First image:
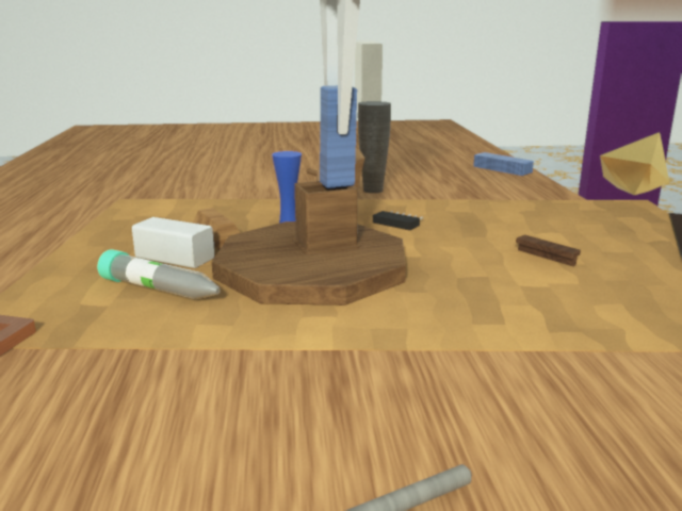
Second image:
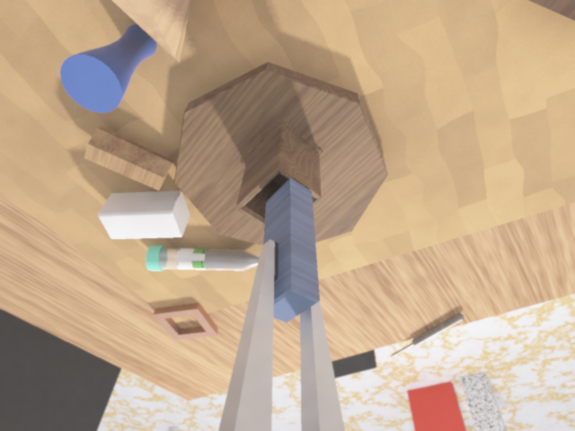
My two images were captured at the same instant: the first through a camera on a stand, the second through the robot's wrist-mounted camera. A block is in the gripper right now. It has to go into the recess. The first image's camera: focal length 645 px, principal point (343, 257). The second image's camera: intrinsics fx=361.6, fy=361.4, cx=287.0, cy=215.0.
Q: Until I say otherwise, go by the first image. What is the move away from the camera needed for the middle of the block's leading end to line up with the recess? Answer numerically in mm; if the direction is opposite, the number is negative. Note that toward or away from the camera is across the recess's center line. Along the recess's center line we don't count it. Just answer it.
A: -1.8
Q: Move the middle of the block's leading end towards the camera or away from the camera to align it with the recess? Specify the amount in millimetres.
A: towards, 1.8 mm
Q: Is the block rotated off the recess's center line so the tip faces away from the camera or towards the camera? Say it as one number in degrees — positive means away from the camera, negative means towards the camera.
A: 3
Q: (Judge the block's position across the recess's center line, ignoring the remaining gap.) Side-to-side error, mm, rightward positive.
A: 6.8 mm
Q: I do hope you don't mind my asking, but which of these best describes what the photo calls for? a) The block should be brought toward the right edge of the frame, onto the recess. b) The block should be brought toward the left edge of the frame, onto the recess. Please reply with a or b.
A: b
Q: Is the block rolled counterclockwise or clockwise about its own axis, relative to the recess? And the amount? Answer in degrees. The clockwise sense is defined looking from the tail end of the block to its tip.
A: counterclockwise, 2 deg
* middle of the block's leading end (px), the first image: (337, 184)
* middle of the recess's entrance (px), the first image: (325, 186)
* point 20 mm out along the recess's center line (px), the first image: (325, 152)
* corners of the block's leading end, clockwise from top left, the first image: (321, 183), (346, 180), (352, 185), (327, 188)
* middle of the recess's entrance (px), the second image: (277, 203)
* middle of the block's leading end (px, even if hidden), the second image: (288, 195)
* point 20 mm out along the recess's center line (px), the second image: (274, 234)
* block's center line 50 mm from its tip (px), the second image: (288, 291)
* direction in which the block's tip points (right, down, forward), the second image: [0.00, -0.69, 0.72]
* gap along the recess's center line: 0.4 mm
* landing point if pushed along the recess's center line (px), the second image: (288, 195)
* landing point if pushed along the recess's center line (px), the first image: (337, 185)
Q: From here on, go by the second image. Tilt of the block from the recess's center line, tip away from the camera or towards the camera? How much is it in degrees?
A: towards, 2 deg
